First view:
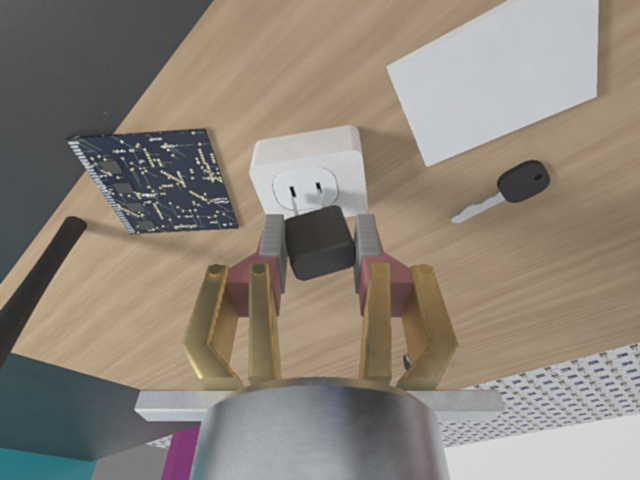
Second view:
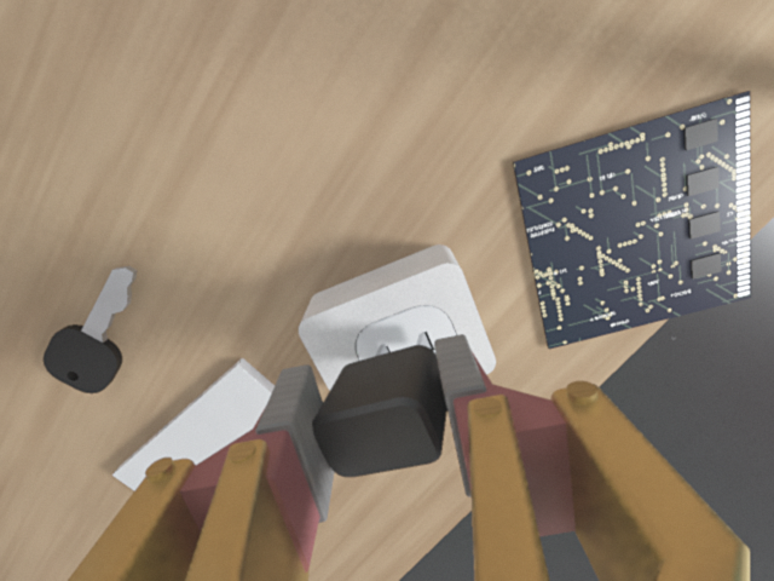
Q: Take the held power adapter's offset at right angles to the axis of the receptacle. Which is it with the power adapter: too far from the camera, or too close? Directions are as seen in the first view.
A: Too far from the camera, 2.3 mm.
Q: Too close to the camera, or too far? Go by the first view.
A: Too far.
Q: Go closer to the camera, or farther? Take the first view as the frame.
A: Closer.
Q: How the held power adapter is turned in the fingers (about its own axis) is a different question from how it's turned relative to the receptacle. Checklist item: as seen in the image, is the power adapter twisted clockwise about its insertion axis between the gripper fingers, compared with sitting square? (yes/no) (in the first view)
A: No
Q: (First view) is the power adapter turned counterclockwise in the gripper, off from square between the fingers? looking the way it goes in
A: yes
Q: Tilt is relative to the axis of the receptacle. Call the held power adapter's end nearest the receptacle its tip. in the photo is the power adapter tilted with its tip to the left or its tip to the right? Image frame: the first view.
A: left
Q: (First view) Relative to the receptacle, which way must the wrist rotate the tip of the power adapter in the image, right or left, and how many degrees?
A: Right, 12 degrees
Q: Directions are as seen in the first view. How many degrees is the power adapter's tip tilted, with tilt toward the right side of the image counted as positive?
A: -12°
